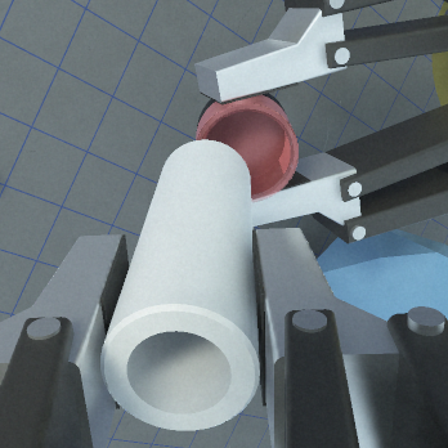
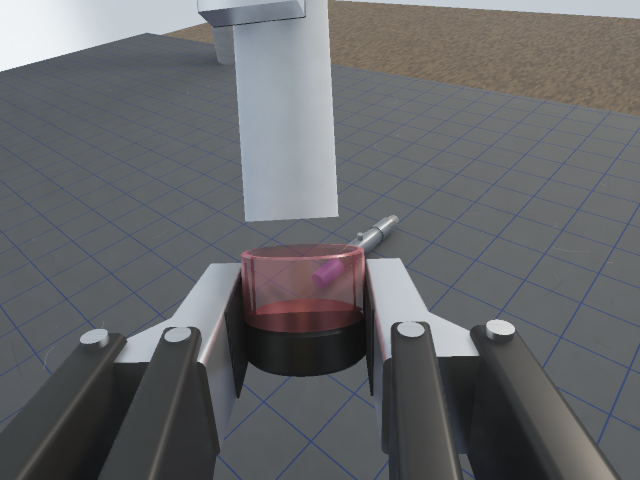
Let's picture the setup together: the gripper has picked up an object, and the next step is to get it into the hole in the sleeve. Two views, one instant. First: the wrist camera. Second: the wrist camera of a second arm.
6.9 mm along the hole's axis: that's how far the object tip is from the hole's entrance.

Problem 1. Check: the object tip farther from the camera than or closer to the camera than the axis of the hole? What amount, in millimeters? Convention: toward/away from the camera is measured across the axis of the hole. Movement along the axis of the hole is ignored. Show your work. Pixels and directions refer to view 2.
View 2: tip at [292, 219], hole at [302, 250]
View 1: tip at [205, 182], hole at [246, 155]
Let g be the gap along the axis, d the offset away from view 2's camera, and s the offset to the right in view 2
s ≈ -2.3 mm
In view 2 it looks 8.3 mm out along the axis: 0.99 g + 0.11 d = 8.3
In view 1 it looks -12.1 mm across the axis (right is positive): -1.0 d - 0.1 s = -12.1
Solving: g = 7.0 mm, d = 12.3 mm
Answer: farther, 12.3 mm
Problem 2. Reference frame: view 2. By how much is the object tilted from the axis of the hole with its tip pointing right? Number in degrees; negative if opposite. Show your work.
Tip at [292, 219]
50 mm back along its center line: [281, 25]
If it were straight, that would be at [284, 21]
The difference has a component of 3.3 px left
At about 3.91 px/mm, that's 3.3 / 3.91 = 0.8 mm
Its back end leans asin(0.8 / 50) = 1° that way, so its tip points right
Answer: 1
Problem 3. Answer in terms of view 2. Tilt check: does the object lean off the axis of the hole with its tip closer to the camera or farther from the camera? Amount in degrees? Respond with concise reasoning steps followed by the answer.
If it were straight, the object would be seen about 87° from end-on
It's seen about 90° from end-on
Its back end leans 90 - 87 = 3° farther from the camera, so its tip points closer to the camera
Answer: closer, 3 degrees
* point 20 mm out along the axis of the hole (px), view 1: [250, 180]
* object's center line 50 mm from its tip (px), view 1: [191, 280]
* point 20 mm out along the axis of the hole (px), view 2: [299, 165]
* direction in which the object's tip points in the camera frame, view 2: [0.05, 1.00, 0.06]
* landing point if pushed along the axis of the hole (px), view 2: [293, 245]
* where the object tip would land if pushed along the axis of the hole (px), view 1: [205, 174]
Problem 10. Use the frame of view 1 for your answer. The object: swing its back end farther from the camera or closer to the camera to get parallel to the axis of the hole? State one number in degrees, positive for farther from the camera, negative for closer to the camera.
-1
